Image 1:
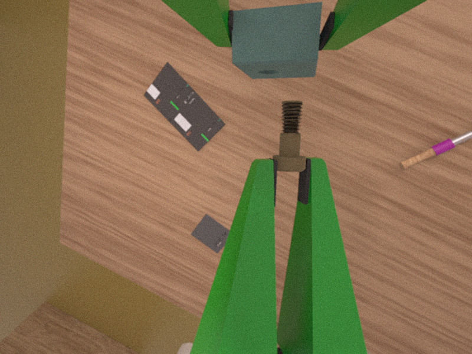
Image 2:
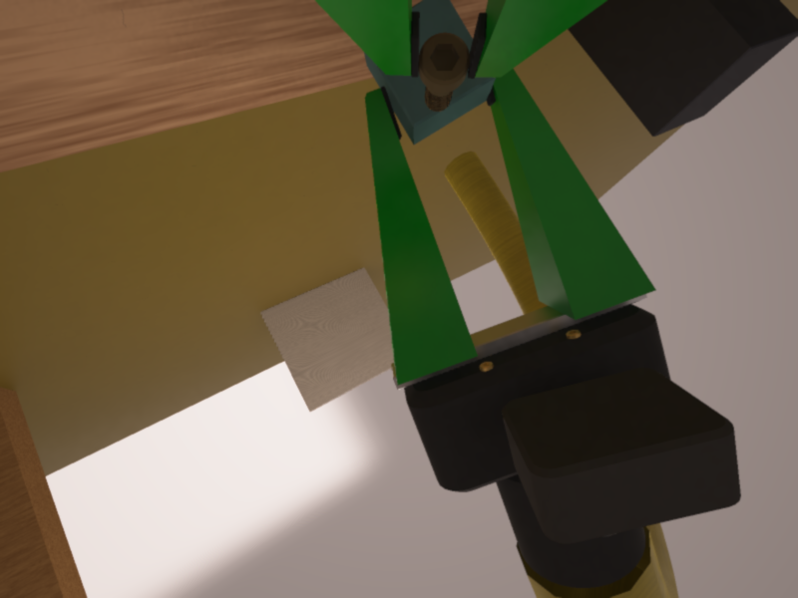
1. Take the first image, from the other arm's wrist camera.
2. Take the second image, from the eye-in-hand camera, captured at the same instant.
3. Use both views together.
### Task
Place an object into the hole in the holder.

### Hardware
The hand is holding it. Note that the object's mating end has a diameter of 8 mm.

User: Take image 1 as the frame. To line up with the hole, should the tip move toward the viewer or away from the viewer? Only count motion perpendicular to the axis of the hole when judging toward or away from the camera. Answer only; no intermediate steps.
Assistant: away

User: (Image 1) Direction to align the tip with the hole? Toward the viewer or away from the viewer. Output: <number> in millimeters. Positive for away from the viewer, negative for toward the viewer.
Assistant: 19.0

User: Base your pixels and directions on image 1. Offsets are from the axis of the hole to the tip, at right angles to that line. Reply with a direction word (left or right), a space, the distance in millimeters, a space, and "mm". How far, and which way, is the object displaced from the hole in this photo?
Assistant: right 10.0 mm

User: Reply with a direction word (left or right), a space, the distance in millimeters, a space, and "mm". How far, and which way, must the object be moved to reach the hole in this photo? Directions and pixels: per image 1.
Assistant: left 10.0 mm

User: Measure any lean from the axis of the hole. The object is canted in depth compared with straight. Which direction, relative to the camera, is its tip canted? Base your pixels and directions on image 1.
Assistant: Away from the camera
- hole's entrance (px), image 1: (268, 72)
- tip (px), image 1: (292, 101)
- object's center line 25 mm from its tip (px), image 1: (288, 169)
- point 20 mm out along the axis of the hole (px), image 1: (266, 119)
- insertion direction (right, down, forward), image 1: [0.01, -0.98, -0.21]
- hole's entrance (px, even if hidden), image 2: (439, 50)
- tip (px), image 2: (437, 98)
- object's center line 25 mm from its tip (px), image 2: (444, 58)
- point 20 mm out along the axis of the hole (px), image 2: (443, 12)
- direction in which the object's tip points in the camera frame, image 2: [0.02, -0.07, 1.00]
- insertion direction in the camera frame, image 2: [0.04, -0.03, 1.00]
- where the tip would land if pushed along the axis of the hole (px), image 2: (435, 116)
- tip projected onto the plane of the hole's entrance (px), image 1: (294, 61)

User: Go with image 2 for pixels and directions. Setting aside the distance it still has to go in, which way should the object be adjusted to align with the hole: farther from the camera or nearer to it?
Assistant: Farther

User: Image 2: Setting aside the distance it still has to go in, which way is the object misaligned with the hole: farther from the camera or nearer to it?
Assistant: Nearer
